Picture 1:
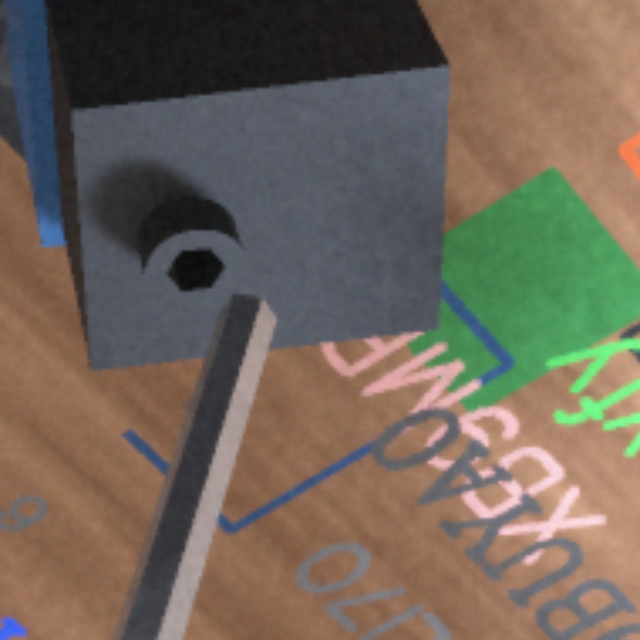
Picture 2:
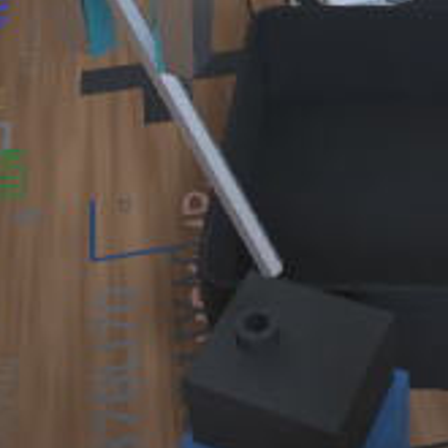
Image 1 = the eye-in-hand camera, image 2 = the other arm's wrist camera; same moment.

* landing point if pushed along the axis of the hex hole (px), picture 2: [278, 308]
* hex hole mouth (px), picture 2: [256, 322]

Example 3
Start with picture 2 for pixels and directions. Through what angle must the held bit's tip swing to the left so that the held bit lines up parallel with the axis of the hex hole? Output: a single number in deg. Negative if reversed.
20

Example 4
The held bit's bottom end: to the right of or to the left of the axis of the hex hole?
right

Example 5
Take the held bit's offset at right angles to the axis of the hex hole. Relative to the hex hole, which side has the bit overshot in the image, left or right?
Right
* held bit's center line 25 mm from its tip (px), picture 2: [223, 182]

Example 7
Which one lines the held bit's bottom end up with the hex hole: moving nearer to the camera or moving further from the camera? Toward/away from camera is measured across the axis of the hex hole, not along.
nearer

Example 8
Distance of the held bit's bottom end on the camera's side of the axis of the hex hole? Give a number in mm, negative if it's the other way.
-3.1
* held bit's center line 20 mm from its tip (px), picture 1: [200, 468]

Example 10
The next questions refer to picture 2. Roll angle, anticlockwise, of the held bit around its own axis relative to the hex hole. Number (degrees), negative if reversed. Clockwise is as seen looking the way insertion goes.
0
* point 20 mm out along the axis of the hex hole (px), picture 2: [248, 260]
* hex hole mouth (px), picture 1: [195, 270]

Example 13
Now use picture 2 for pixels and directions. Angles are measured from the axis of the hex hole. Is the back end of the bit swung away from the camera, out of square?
Yes

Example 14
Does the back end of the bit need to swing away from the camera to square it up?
No
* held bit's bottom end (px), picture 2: [274, 271]
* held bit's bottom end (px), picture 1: [249, 312]
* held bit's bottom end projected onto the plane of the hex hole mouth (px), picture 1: [222, 224]
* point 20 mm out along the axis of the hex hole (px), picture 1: [237, 417]
